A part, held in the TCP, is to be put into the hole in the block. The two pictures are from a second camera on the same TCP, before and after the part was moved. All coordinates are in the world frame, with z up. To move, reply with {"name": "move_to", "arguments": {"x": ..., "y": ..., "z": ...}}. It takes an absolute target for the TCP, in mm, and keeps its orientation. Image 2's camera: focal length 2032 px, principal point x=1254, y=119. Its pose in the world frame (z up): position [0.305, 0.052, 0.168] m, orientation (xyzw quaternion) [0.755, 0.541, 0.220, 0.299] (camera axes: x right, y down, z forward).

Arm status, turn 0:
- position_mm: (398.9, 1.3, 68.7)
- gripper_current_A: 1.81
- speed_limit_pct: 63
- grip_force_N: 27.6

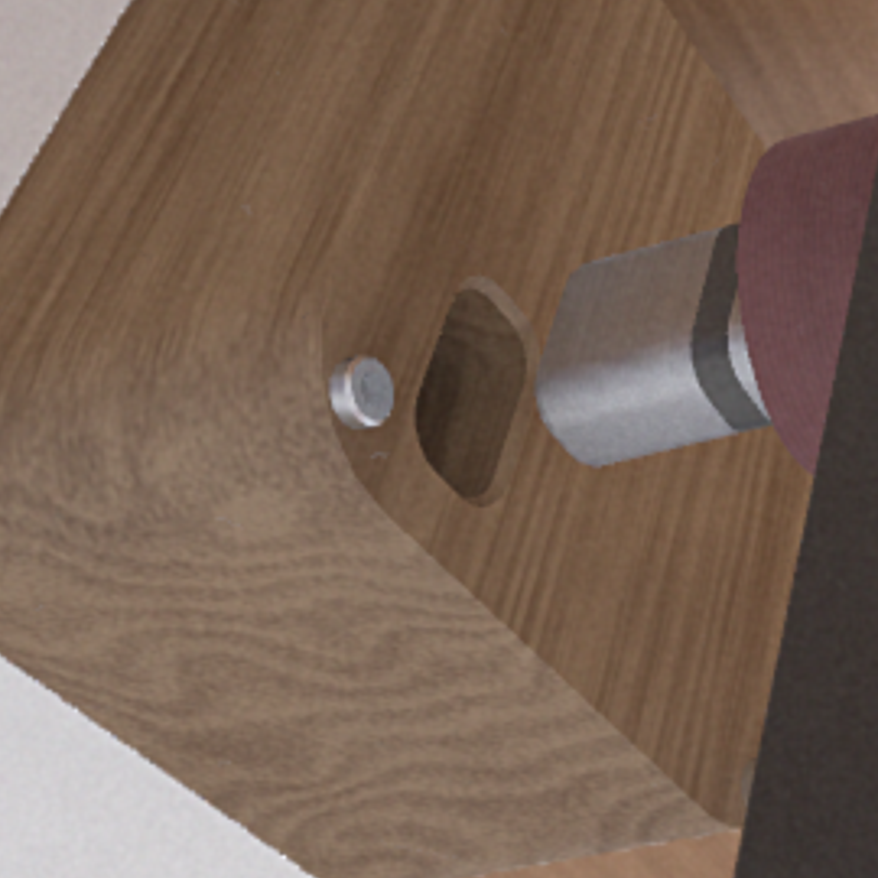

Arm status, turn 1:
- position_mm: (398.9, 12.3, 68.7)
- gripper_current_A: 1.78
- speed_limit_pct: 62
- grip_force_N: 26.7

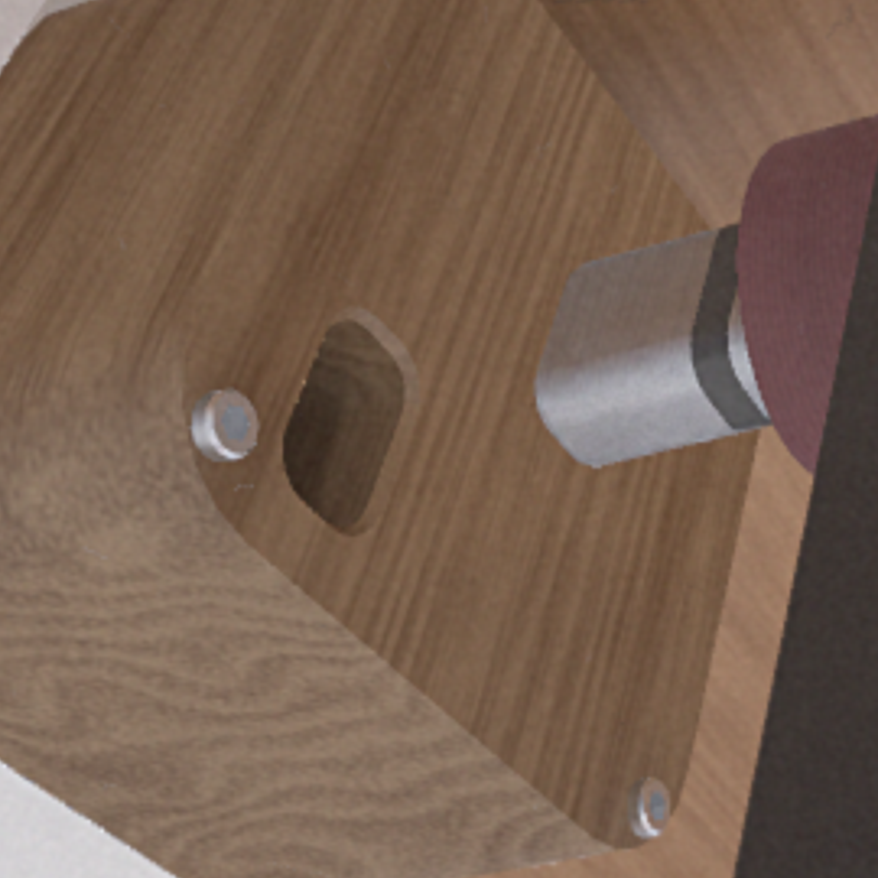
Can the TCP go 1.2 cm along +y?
{"name": "move_to", "arguments": {"x": 398.9, "y": 24.3, "z": 68.7}}
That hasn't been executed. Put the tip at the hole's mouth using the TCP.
{"name": "move_to", "arguments": {"x": 398.9, "y": -7.4, "z": 68.6}}
